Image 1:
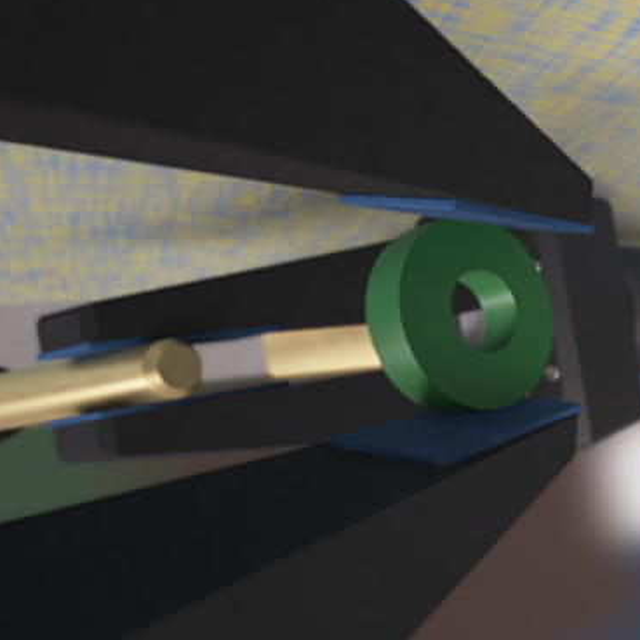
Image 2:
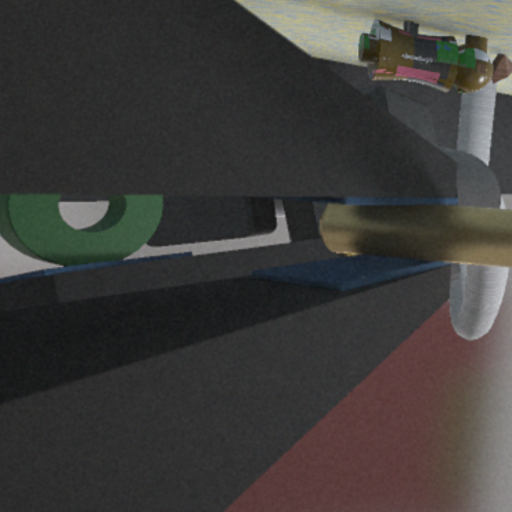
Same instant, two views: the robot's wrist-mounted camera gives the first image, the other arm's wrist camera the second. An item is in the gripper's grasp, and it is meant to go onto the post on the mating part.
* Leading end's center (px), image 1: (453,318)
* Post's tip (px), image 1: (180,367)
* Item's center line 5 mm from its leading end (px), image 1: (478,312)
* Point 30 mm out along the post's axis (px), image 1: (323,340)
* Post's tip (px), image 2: (331,223)
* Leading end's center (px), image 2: (94,204)
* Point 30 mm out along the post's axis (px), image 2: (188,211)
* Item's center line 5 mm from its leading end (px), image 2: (80,202)
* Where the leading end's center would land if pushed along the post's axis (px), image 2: (353,226)
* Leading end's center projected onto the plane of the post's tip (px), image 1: (132,379)

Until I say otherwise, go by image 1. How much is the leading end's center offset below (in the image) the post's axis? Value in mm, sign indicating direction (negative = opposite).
0.5

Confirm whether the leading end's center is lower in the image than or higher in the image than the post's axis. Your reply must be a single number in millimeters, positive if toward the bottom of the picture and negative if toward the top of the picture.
0.5

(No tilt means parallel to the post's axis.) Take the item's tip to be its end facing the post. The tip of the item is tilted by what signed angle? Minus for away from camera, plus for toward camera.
-14°

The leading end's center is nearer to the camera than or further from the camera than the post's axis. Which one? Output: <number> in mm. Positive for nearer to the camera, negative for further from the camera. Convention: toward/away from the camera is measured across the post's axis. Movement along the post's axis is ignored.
8.0

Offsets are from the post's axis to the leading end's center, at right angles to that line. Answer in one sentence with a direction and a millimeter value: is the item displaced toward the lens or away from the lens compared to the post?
It is displaced 8.0 mm toward the lens.

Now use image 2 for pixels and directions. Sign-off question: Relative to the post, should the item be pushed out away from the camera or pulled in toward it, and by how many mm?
In toward the camera, 8.1 mm

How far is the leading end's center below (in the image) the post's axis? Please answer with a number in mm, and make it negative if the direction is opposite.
0.2
